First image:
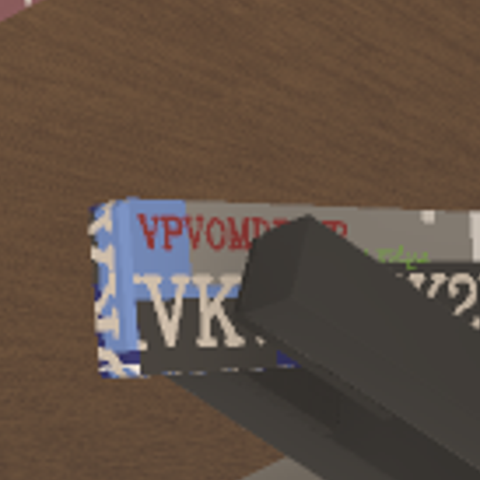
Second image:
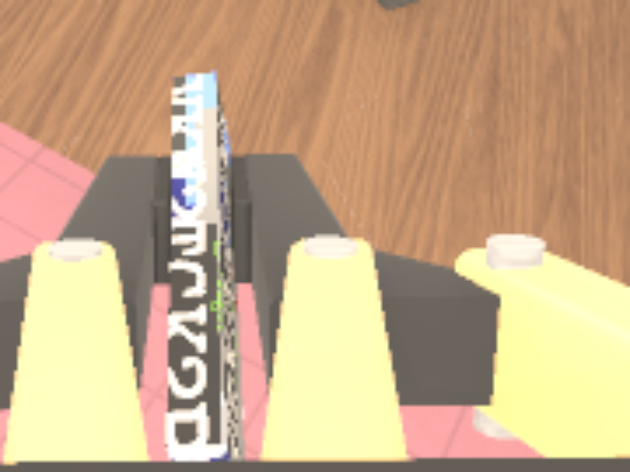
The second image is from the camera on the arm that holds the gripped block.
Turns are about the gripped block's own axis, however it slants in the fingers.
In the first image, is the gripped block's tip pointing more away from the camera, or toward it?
toward
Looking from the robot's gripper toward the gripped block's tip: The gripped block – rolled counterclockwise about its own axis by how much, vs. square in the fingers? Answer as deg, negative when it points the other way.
9
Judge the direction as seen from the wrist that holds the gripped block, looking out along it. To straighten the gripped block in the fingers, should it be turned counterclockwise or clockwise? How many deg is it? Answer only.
clockwise, 9 degrees
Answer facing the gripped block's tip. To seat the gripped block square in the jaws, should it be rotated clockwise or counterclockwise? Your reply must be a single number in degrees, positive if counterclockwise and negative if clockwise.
9
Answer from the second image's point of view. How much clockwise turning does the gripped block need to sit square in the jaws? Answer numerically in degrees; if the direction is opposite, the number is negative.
9
